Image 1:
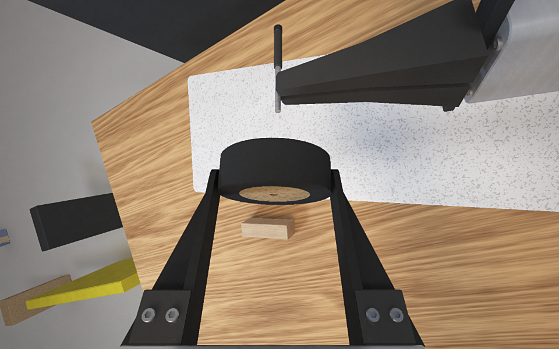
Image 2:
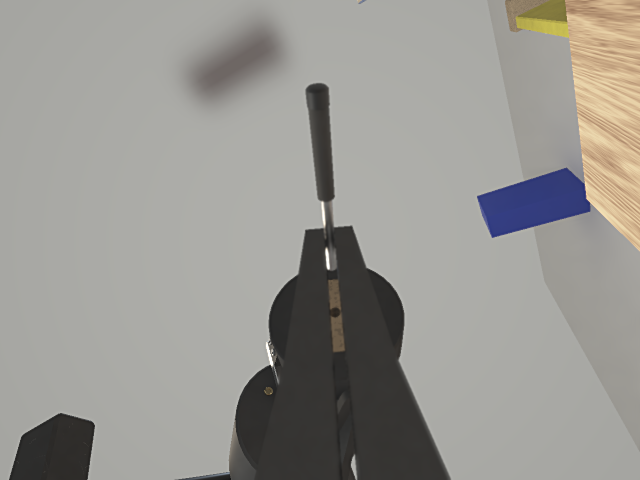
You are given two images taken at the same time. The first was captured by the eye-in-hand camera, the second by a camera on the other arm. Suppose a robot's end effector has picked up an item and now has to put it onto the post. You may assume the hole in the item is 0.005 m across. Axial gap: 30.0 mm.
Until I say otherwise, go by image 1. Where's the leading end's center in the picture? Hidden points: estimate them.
(275, 159)
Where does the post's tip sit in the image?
(277, 111)
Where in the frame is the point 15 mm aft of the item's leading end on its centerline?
(274, 186)
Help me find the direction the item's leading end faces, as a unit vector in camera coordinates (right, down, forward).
[0.02, -0.96, 0.29]
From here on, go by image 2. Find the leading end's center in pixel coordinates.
(335, 312)
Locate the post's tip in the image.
(332, 266)
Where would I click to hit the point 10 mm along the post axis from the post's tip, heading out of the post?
(333, 284)
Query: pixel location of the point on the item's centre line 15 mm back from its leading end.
(337, 330)
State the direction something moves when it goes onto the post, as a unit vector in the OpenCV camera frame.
[-0.08, -0.73, -0.68]
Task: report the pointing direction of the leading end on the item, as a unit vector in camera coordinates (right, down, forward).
[-0.11, -0.71, -0.70]
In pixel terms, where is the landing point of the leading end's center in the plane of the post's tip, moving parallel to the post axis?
(330, 264)
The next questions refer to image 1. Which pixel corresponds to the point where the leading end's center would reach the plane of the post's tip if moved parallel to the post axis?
(275, 111)
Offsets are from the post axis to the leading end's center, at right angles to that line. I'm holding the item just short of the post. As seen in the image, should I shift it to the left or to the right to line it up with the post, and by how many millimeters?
To the right, 1 mm
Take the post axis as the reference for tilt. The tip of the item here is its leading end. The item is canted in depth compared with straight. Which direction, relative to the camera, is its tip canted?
Toward the camera
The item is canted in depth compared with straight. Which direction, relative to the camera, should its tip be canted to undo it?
Away from the camera
